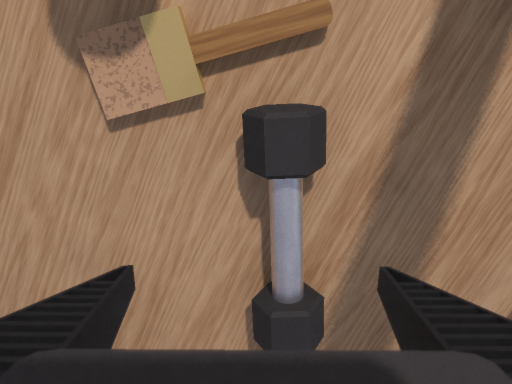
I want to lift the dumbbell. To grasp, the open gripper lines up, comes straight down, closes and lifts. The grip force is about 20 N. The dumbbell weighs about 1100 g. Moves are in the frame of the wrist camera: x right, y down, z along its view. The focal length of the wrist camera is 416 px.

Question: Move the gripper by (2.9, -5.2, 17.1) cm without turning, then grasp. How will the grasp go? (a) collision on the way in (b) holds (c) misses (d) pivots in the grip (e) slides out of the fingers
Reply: d

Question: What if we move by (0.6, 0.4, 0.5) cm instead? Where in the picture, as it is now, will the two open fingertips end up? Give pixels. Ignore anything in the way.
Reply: (155, 285) and (390, 286)

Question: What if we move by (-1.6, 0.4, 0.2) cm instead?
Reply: (89, 288) and (329, 289)

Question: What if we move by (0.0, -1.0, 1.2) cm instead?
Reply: (144, 242) and (368, 243)

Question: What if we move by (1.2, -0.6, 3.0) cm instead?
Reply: (187, 248) and (387, 249)

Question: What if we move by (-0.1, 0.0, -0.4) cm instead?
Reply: (127, 279) and (378, 280)

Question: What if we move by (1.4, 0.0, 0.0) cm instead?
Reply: (178, 277) and (422, 278)
